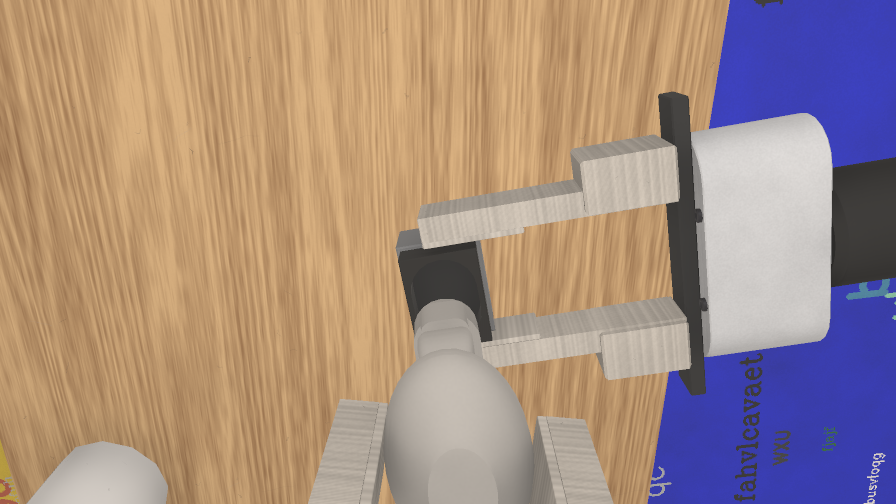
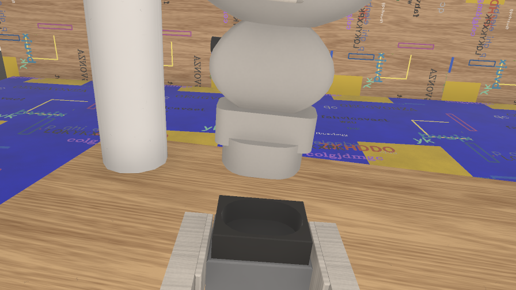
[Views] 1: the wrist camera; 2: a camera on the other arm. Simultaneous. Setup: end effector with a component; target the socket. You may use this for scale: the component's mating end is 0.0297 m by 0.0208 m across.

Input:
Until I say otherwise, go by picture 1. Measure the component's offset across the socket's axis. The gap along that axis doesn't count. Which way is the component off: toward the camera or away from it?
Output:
Away from the camera, 2.8 mm.
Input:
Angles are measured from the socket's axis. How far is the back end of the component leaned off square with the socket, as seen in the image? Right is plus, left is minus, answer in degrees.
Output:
3°
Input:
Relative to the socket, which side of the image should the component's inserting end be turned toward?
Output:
Right
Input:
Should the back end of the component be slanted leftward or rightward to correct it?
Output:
It should be slanted leftward.
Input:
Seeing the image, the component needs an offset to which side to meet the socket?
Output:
The left
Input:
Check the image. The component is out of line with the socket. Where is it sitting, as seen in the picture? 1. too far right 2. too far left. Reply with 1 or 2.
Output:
1
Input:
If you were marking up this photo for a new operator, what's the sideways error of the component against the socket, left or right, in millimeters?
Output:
Right, 0.6 mm
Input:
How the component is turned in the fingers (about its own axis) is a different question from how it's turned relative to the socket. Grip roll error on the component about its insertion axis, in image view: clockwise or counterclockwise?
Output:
counterclockwise
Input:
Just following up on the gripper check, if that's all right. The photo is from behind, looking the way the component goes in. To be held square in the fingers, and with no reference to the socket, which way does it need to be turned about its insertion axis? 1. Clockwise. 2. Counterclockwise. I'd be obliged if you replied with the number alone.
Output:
1
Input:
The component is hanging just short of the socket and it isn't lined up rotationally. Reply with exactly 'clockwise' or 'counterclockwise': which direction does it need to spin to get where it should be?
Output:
counterclockwise
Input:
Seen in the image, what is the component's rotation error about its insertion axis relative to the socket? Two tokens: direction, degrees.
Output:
clockwise 3
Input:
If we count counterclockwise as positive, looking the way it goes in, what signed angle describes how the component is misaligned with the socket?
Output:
-3°
